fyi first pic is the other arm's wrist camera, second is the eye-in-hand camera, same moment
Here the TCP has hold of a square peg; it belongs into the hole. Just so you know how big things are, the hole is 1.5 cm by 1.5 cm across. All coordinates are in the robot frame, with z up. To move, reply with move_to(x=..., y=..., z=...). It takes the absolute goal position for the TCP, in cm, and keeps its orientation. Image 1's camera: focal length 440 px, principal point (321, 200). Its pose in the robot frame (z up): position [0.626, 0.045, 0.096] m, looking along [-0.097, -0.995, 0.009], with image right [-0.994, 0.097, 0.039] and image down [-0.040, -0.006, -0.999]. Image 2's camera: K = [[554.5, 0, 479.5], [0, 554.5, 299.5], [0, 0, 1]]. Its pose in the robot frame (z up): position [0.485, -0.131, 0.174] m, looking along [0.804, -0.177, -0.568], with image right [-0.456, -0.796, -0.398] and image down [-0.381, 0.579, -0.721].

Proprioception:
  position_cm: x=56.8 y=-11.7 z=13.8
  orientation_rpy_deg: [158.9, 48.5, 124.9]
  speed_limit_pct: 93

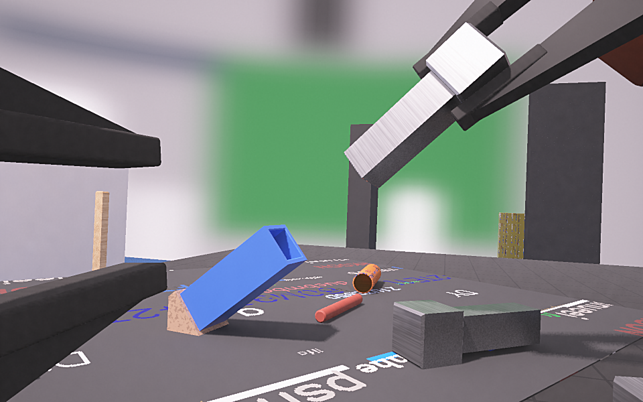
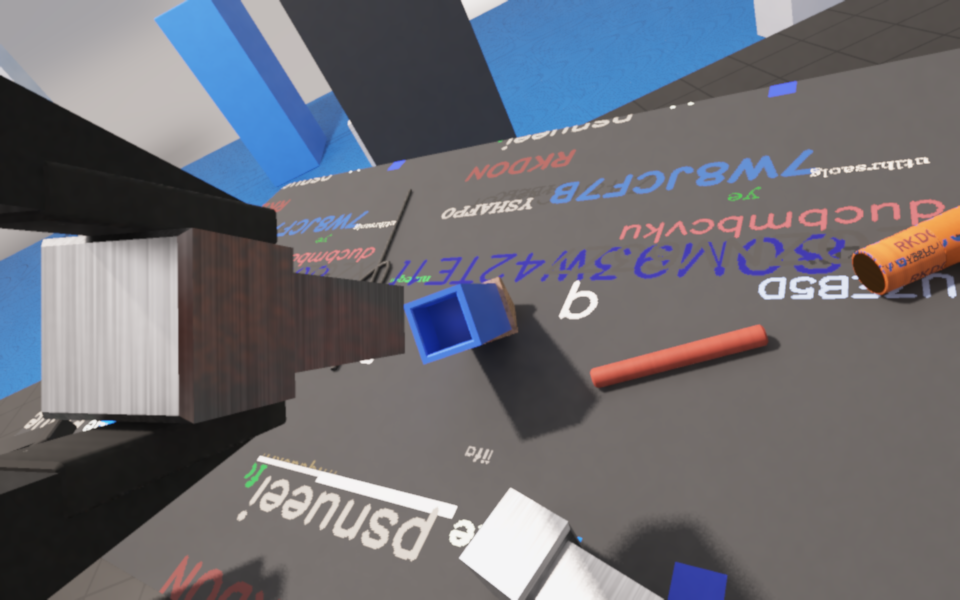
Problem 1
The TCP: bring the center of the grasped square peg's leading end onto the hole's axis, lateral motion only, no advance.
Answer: move_to(x=56.5, y=-11.6, z=13.4)
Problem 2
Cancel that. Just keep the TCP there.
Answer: move_to(x=56.8, y=-11.7, z=13.8)
